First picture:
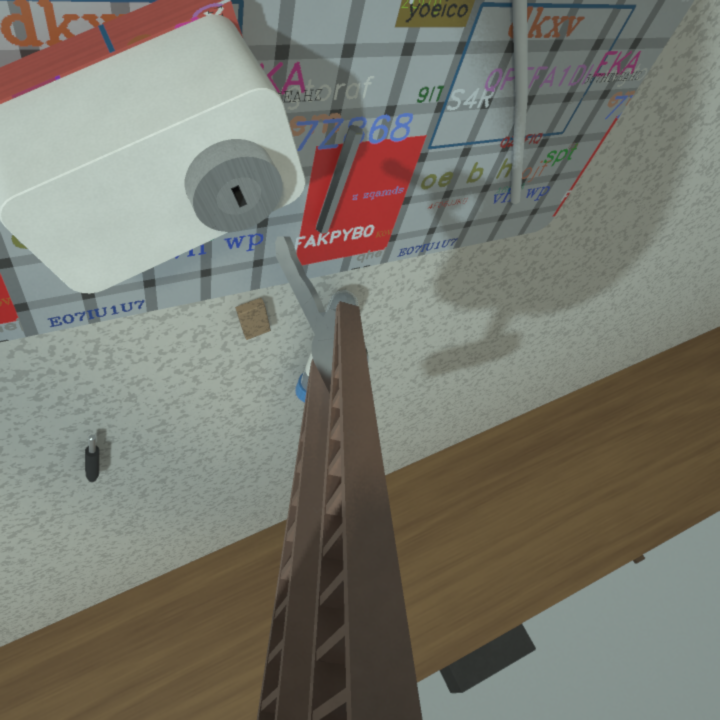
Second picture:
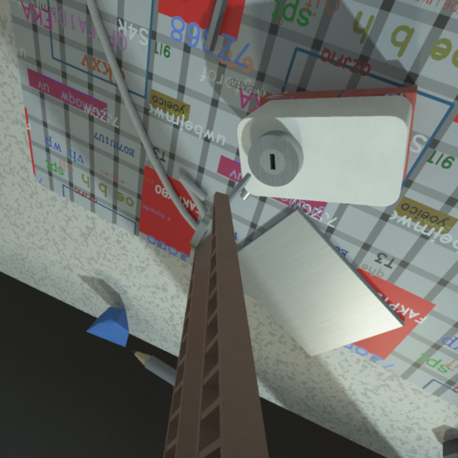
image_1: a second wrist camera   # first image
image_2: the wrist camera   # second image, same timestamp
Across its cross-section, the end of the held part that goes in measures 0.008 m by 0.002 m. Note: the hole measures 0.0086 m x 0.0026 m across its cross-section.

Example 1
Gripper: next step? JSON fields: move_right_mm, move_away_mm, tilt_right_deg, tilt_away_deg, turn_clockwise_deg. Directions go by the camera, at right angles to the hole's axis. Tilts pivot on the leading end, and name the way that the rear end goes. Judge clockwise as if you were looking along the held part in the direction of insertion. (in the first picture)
{"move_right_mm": -4.6, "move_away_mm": -0.5, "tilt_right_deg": 1, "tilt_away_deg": 2, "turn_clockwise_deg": -32}
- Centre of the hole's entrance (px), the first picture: (239, 196)
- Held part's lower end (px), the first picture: (279, 239)
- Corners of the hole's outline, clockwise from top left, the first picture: (230, 188), (238, 184), (247, 204), (239, 207)
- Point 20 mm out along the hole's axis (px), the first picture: (262, 242)
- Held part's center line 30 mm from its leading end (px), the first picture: (319, 317)
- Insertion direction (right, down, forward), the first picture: [-0.43, -0.79, 0.44]
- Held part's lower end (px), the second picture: (248, 177)
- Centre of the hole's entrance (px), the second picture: (272, 161)
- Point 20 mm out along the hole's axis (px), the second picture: (258, 177)
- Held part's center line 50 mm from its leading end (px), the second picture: (199, 233)
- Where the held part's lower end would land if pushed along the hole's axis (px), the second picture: (264, 161)
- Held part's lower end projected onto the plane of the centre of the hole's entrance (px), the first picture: (253, 190)
